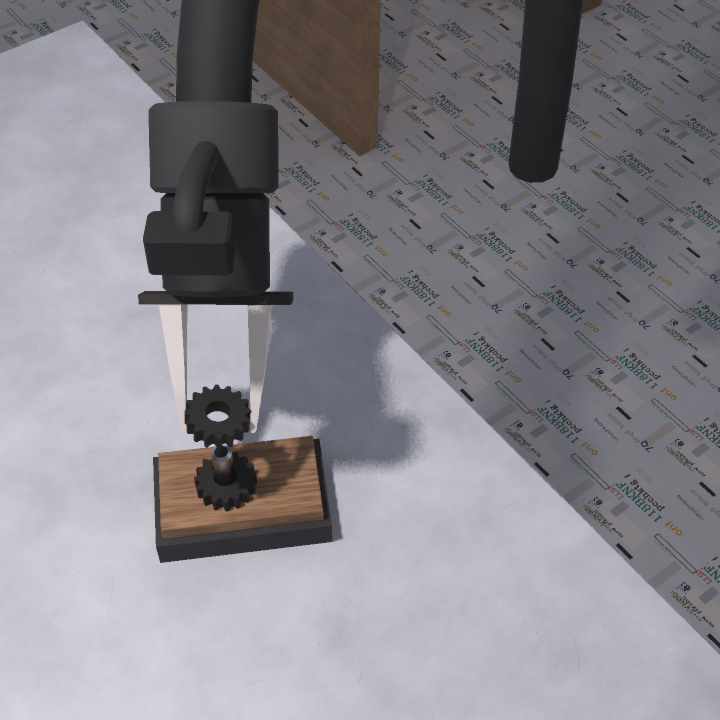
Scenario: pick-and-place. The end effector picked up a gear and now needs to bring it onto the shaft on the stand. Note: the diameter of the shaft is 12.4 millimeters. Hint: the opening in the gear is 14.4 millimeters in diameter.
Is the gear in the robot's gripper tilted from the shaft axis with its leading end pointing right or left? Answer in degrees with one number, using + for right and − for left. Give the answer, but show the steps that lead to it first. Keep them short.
Leading end at (217, 421)
10 mm back along its center line: (217, 411)
If it were straight, that would be at (215, 411)
The difference has a component of 2.1 px right
At about 1.78 px/mm, that's 2.1 / 1.78 = 1.2 mm
Its tail end leans asin(1.2 / 10) = 7° that way, so its leading end points left
So: -7

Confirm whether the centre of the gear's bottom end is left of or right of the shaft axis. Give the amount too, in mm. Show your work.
Leading end at (217, 421), shaft at (221, 451)
Gap along the axis ≈ 29.6 mm
Pushed straight on, it lands at (222, 450)
Its miss has a component of 1.4 px right
Scale that way ≈ 1.7 px/mm
Offset = 1.4 / 1.7 = 0.8 mm
So: right, 0.8 mm

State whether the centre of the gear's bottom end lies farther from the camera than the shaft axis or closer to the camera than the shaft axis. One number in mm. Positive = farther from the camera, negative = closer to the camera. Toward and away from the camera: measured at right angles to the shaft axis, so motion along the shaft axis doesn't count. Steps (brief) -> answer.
Leading end at (217, 421), shaft at (221, 451)
Gap along the axis ≈ 29.6 mm
Pushed straight on, it lands at (222, 450)
Its miss has a component of 1.3 px farther from the camera
Scale that way ≈ 1.39 px/mm
Offset = 1.3 / 1.39 = 0.9 mm
So: 0.9

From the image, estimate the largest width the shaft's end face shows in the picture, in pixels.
14 px

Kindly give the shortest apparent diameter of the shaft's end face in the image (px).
12 px

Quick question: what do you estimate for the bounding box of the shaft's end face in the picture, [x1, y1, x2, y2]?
[214, 445, 228, 457]

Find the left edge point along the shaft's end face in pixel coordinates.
(214, 453)

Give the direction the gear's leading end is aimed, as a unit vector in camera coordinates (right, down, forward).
[-0.12, 0.62, 0.78]

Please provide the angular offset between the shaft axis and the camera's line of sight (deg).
34°

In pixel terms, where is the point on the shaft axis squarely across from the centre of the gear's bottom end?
(216, 423)
